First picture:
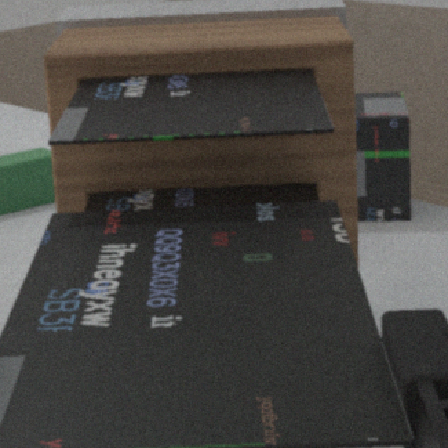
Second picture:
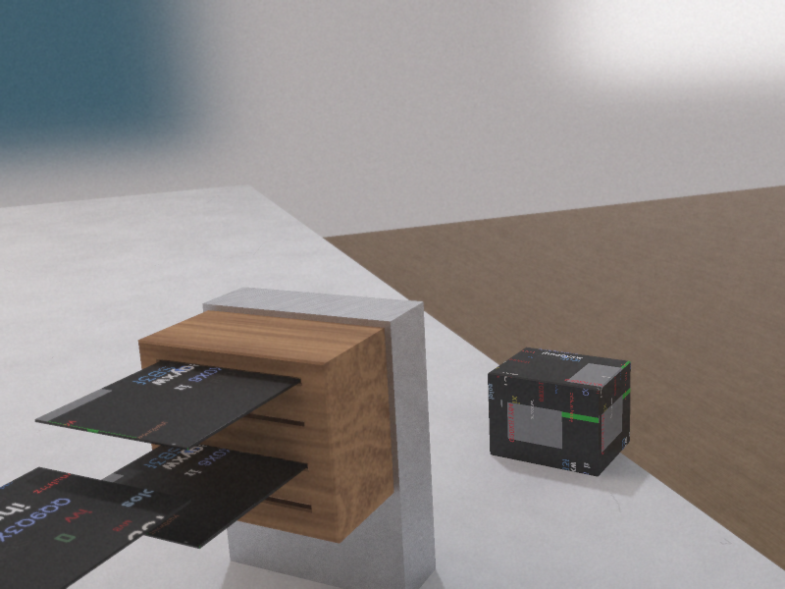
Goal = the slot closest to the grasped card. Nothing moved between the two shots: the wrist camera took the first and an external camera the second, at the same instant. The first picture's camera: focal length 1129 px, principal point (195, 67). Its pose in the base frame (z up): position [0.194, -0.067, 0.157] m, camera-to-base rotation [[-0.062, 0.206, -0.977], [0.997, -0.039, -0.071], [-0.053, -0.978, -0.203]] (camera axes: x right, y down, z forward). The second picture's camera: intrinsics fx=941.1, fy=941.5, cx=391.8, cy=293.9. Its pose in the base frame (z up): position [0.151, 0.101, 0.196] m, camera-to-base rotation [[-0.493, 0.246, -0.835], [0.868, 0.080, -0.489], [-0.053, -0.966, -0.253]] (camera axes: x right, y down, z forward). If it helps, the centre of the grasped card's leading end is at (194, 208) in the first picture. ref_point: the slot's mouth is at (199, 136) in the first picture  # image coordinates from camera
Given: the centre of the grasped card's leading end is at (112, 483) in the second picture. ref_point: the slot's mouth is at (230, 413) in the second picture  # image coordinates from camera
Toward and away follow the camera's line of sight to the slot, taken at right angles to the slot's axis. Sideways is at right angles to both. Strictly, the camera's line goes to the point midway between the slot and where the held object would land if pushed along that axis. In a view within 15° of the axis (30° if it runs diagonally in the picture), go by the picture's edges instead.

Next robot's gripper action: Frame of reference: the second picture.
It's lined up and straight, so slide it straight in.
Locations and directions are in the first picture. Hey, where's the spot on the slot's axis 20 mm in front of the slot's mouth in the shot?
(197, 160)
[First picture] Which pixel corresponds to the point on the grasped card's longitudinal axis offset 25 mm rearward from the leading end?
(191, 257)
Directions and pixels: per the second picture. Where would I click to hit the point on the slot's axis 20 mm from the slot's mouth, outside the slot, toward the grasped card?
(189, 437)
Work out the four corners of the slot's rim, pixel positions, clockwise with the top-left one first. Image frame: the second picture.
(164, 401), (300, 422), (300, 427), (165, 405)
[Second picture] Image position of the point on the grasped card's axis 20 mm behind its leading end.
(55, 517)
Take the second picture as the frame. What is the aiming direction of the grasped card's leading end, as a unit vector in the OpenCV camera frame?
[0.45, -0.25, 0.85]
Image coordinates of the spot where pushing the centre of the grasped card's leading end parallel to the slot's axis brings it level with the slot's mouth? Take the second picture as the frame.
(230, 413)
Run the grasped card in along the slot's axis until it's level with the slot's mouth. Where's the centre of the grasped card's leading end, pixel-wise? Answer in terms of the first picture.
(199, 136)
